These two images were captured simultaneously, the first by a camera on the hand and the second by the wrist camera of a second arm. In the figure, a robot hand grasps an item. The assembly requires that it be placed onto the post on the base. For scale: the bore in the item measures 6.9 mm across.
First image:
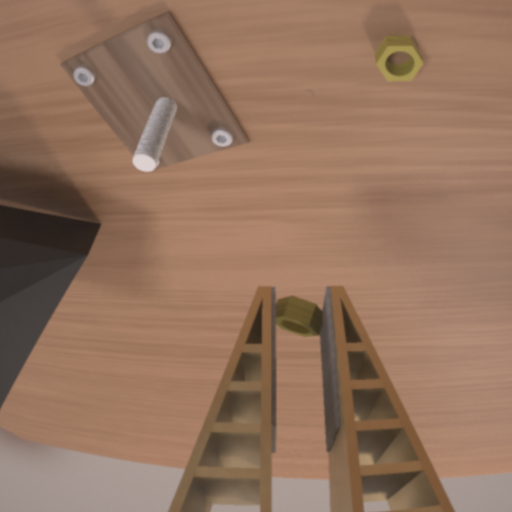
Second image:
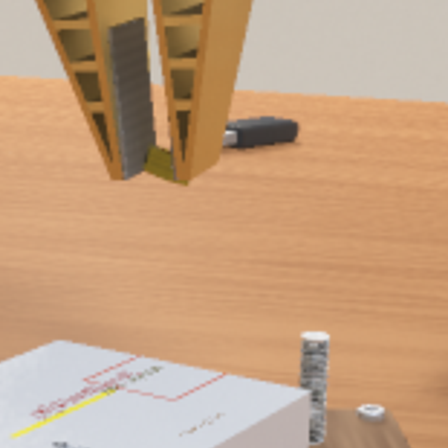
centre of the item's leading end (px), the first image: [302, 306]
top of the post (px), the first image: [144, 163]
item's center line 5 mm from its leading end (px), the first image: [294, 326]
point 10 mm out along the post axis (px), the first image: [132, 195]
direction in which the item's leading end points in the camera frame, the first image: [0.35, -0.81, 0.47]
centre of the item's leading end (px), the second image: [164, 177]
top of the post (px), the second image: [315, 335]
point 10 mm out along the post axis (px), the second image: [318, 285]
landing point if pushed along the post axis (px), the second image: [163, 294]
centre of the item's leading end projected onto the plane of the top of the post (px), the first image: [307, 218]

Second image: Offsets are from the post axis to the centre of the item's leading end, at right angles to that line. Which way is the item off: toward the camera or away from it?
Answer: Away from the camera, 27.4 mm.

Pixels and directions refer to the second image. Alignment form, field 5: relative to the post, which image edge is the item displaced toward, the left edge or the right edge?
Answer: Left edge

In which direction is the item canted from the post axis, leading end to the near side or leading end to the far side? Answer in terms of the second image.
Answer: near side

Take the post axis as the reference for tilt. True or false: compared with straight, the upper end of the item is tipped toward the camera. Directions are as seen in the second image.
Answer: False

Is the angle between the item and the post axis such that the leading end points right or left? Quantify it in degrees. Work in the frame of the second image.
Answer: 17.4 deg left

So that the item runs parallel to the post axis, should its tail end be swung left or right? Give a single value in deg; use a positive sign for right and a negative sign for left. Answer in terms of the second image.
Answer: -17.4
